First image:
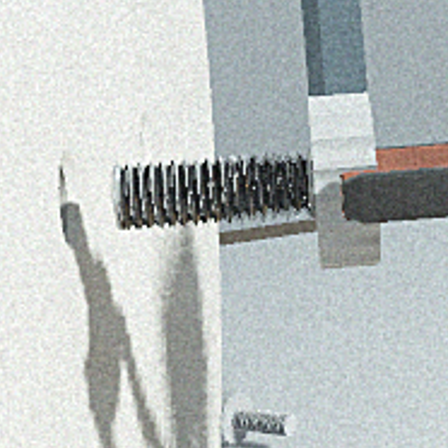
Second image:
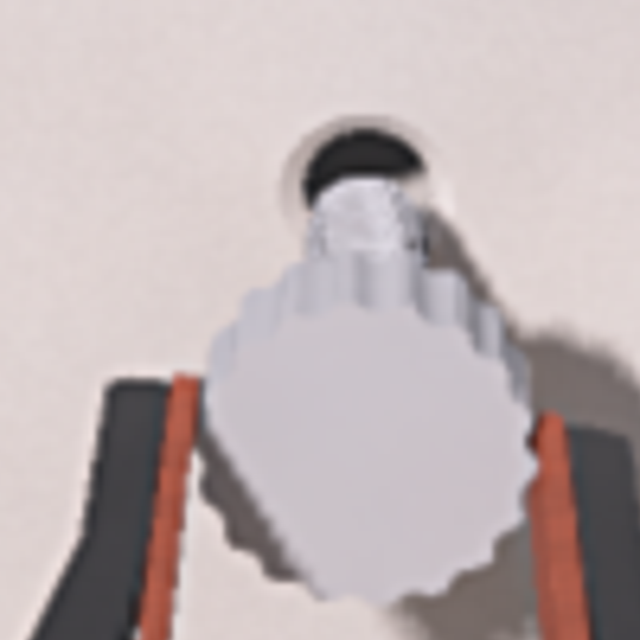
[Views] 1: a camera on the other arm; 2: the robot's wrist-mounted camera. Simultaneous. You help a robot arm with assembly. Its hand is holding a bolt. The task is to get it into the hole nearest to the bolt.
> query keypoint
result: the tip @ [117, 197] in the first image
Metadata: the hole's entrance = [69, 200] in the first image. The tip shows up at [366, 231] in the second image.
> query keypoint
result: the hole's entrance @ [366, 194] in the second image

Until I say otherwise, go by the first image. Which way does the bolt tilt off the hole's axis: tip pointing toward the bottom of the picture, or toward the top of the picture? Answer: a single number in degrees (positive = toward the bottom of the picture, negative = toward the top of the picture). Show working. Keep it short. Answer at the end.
Tip at [117, 197]
20 mm back along its center line: [294, 184]
If it were straight, that would be at [294, 184]
The difference has a component of 0.0 px toward the bottom of the picture
At about 8.97 px/mm, that's 0.0 / 8.97 = 0.0 mm
Its back end leans asin(0.0 / 20) = 0° that way
=> 0
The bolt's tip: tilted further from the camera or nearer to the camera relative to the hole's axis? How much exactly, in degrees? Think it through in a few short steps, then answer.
If it were straight, the bolt would be seen about 81° from end-on
It's seen about 81° from end-on
Its back end leans 81 - 81 = 0°
=> 0°
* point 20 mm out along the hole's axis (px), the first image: [245, 188]
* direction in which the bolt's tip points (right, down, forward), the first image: [-0.98, 0.08, 0.19]
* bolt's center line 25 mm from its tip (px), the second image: [365, 423]
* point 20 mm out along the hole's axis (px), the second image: [365, 336]
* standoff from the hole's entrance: 5.5 mm
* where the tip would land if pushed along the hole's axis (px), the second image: [366, 194]
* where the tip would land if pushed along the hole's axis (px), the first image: [69, 200]
